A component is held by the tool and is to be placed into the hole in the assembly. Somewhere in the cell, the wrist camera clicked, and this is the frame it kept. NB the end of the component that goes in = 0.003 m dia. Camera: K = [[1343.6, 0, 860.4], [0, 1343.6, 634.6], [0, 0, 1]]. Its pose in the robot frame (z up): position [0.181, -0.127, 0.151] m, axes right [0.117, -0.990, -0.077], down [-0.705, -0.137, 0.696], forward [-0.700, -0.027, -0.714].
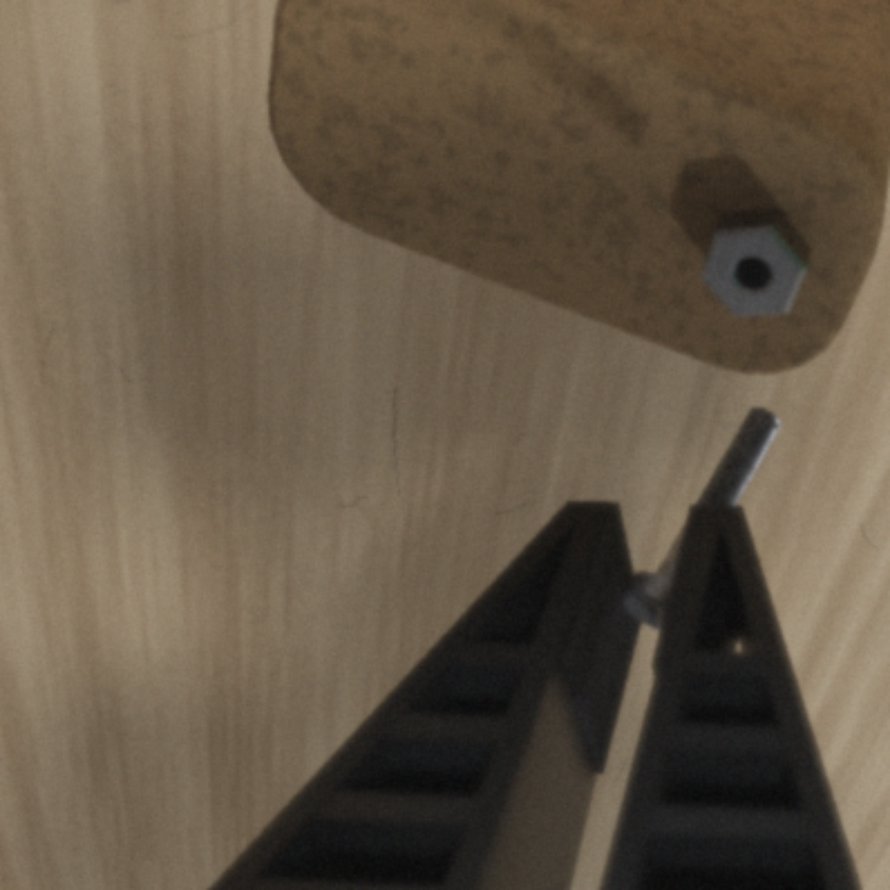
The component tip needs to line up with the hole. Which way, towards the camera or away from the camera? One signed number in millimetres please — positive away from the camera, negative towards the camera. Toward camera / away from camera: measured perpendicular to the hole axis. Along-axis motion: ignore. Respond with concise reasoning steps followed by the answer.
Tip at [765, 417], hole at [752, 275]
Gap along the axis ≈ 10.8 mm
Pushed straight in, it lands at [780, 349]
Its miss has a component of 64.5 px away from the camera
Scale that way ≈ 9.63 px/mm
Offset = 64.5 / 9.63 = 6.7 mm
Final answer: -6.7
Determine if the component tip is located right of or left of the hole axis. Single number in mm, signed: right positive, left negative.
+4.0
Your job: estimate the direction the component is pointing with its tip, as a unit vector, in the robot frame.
[0.33, -0.29, -0.90]
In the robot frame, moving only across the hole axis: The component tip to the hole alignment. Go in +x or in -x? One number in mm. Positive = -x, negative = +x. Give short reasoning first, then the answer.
Move right ≈ -4.0 mm, along [-0.14, -0.99, 0.00]
Move away from the camera ≈ -6.7 mm, along [-0.99, 0.14, 0.00]
x: -4.0 × -0.14 + -6.7 × -0.99 = 7.2 mm
Final answer: -7.2
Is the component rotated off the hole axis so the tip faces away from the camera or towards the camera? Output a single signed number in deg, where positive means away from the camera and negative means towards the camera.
-22
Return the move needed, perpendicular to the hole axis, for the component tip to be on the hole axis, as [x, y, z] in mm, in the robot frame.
[7.2, 3.0, 0.0]
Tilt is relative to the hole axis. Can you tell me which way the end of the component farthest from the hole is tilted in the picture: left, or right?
Left
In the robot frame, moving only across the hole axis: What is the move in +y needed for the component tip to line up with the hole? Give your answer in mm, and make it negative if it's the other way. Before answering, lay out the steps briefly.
Move right ≈ -4.0 mm, along [-0.14, -0.99, 0.00]
Move away from the camera ≈ -6.7 mm, along [-0.99, 0.14, 0.00]
y: -4.0 × -0.99 + -6.7 × 0.14 = 3.0 mm
Final answer: +3.0
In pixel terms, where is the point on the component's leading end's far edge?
[764, 426]
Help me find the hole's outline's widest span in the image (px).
38 px
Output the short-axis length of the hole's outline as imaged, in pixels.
33 px
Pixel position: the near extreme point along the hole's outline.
[755, 259]
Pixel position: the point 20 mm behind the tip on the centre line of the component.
[658, 604]
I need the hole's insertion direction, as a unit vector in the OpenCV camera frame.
[0.08, -0.70, 0.71]
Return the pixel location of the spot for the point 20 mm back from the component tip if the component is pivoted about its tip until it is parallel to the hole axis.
[731, 570]
